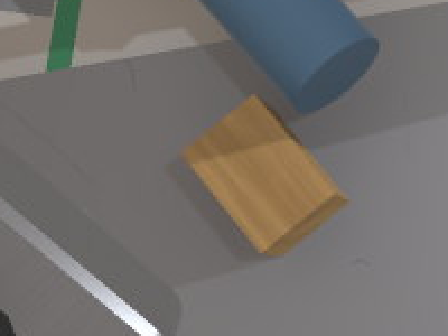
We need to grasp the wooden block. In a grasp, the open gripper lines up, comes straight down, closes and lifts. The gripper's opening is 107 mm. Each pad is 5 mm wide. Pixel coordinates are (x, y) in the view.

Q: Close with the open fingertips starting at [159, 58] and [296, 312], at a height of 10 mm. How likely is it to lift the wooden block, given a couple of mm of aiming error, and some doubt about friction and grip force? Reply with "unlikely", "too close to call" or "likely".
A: too close to call
